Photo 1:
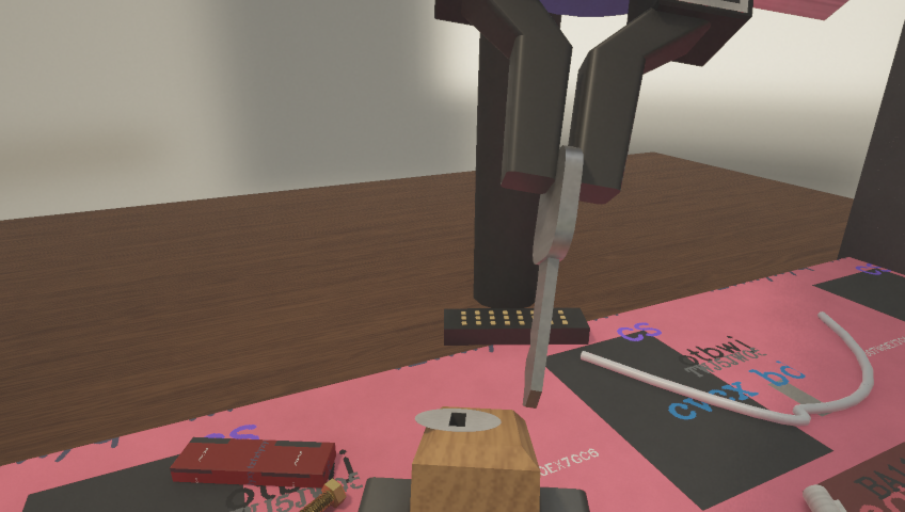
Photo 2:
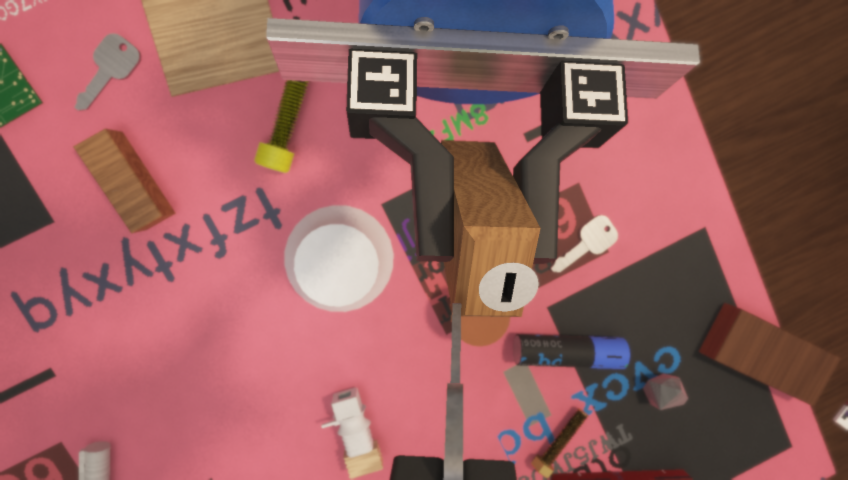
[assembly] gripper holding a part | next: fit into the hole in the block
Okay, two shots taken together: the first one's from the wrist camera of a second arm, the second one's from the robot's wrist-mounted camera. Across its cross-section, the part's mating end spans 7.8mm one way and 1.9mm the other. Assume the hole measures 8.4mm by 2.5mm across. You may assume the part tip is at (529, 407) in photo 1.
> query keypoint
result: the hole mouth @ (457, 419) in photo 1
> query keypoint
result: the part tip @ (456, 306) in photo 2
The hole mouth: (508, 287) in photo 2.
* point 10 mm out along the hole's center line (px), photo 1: (460, 356)
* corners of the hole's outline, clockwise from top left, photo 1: (451, 412), (466, 413), (464, 427), (448, 426)
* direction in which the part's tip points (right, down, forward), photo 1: [-0.16, 0.97, -0.17]
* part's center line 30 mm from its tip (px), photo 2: (454, 425)
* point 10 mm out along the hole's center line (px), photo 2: (518, 315)
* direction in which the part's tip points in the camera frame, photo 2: [0.07, -0.62, 0.78]
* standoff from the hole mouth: 1.5 mm
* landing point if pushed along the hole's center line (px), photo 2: (456, 302)
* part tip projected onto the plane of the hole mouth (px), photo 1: (529, 415)
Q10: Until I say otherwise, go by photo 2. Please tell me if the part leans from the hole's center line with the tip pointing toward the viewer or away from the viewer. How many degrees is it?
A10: toward, 6°
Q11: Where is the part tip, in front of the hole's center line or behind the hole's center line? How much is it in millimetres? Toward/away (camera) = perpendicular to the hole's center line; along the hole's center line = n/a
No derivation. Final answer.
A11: behind, 0.5 mm
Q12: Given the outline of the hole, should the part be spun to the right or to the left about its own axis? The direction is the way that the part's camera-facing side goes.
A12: right
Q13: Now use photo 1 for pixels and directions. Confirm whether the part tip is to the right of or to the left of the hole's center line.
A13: right
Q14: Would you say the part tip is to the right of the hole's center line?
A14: yes
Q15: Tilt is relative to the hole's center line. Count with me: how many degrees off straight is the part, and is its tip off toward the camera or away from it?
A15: 8 degrees, toward the camera.
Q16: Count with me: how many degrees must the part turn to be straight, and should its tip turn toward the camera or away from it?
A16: 8 degrees, away from the camera.
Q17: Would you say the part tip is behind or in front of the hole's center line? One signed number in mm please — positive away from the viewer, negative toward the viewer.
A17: 4.9
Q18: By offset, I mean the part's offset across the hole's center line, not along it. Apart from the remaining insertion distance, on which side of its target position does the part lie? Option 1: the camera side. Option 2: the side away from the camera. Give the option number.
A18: 2
